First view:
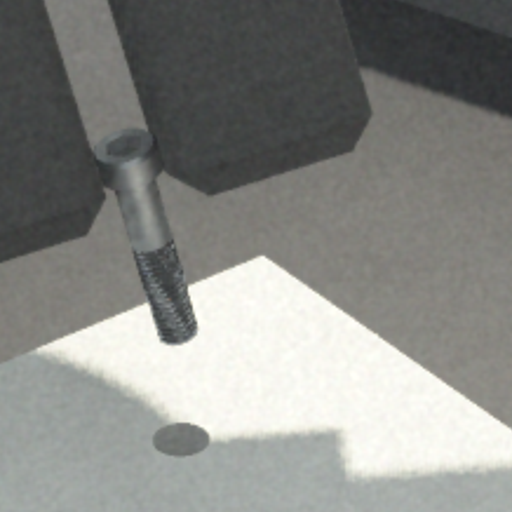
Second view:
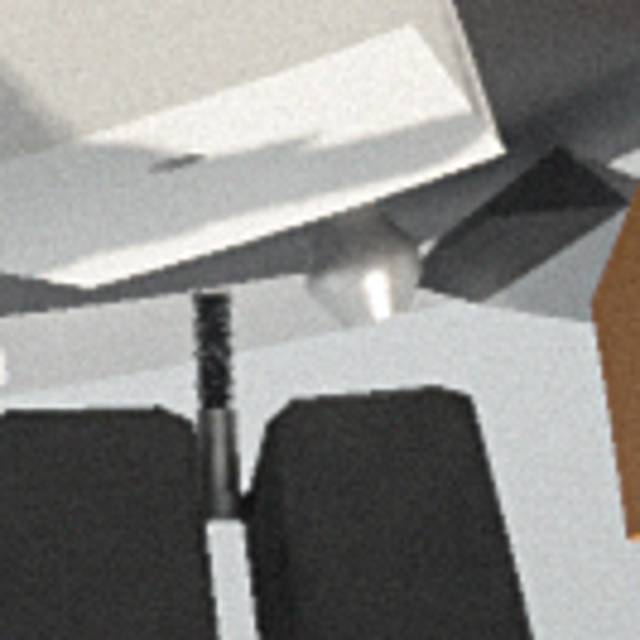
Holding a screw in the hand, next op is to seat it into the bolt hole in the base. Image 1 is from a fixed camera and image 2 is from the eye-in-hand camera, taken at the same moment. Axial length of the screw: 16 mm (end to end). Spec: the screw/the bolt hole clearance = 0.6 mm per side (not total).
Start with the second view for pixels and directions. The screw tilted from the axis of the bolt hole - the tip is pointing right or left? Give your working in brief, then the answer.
Tip at (210, 292)
10 mm back along its center line: (216, 434)
If it were straight, that would be at (247, 429)
The difference has a component of 30.6 px left
At about 15.1 px/mm, that's 30.6 / 15.1 = 2.0 mm
Its tail end leans asin(2.0 / 10) = 12° that way, so its tip points right
So: right
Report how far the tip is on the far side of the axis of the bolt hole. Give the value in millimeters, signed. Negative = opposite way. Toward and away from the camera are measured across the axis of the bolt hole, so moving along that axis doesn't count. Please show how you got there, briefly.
The second view: tip at (210, 292), bolt hole at (177, 162)
The first view: tip at (178, 333), bolt hole at (181, 439)
Let g be the gap along the axis, d the offset away from the second view's camera, and s the offset to the right in the second view
s ≈ -0.1 mm
In the second view it looks 9.5 mm out along the axis: 0.98 g + 0.19 d = 9.5
In the first view it looks 7.4 mm out along the axis: 0.81 g - 0.55 d + 0.21 s = 7.4
Solving: g = 9.6 mm, d = 0.6 mm
So: 0.6
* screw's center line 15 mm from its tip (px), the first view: (127, 159)
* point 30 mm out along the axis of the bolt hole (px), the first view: (165, 71)
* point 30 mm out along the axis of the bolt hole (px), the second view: (286, 573)
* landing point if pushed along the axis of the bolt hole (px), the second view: (176, 164)
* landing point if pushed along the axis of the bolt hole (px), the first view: (183, 443)
